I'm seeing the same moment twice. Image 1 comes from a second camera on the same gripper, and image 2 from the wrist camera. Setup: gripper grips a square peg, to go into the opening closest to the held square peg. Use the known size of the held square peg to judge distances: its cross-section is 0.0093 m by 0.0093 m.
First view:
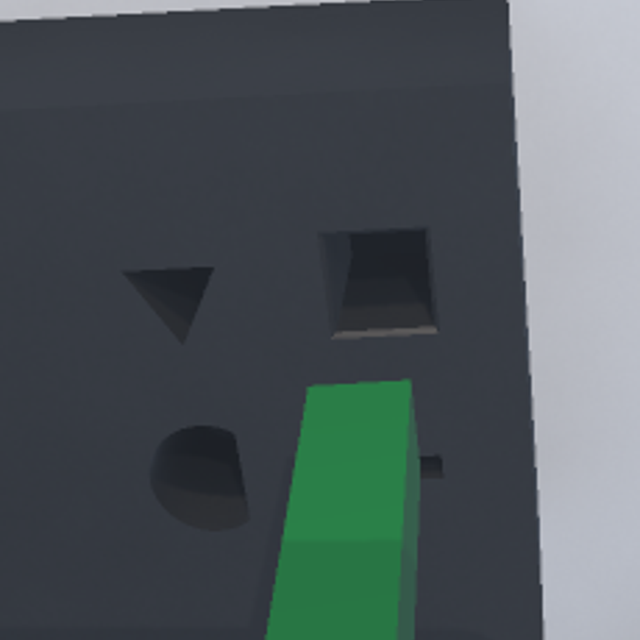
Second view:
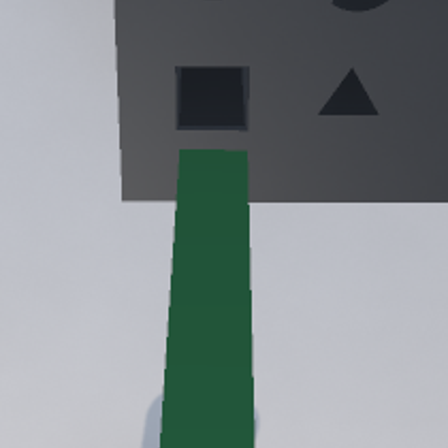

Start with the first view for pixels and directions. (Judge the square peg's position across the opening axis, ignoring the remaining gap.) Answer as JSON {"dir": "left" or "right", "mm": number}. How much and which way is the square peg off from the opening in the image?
{"dir": "right", "mm": 0.8}
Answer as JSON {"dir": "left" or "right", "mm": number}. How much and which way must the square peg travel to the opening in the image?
{"dir": "left", "mm": 0.8}
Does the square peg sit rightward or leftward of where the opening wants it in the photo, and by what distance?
Rightward, 0.8 mm
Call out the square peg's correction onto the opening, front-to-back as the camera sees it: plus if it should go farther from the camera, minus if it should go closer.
-2.9 mm
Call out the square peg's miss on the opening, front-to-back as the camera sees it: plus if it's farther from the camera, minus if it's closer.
+2.9 mm
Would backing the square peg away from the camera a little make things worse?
Yes
